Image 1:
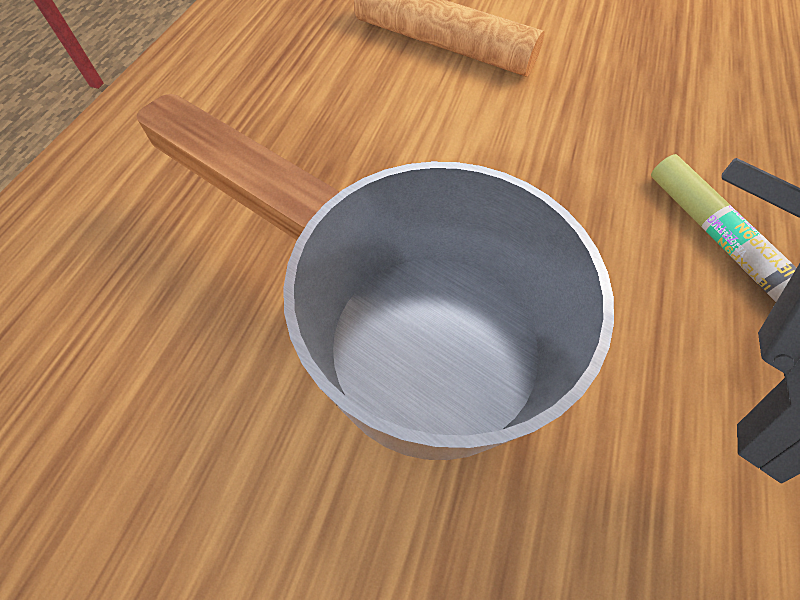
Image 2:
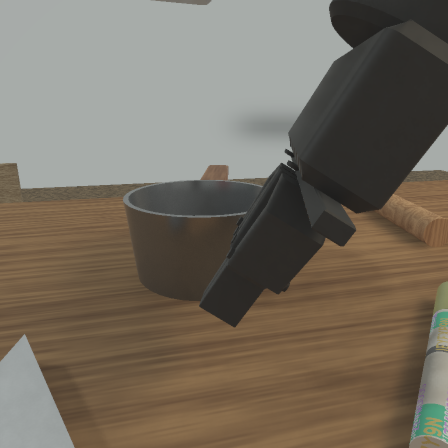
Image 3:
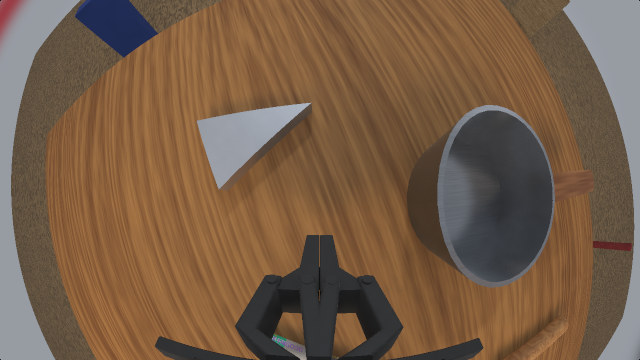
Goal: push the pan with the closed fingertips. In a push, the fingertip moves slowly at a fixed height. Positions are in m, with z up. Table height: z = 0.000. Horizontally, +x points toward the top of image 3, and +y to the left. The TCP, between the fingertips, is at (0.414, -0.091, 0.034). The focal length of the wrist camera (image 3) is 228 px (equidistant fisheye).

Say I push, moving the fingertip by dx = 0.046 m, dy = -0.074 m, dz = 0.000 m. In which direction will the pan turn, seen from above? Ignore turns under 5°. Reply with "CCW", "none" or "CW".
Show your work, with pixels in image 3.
The push goes from (319, 248) to (438, 168).
In image 3, it goes mostly right.
The center of mass is at (485, 196). Projected to the push's height, it's at (493, 195).
The push's line passes above the center of mass.
Pushing right, above the center of mass, turns it clockwise.
Answer: CW

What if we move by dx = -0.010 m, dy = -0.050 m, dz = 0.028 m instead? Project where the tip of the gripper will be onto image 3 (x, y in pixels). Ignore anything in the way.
(422, 274)
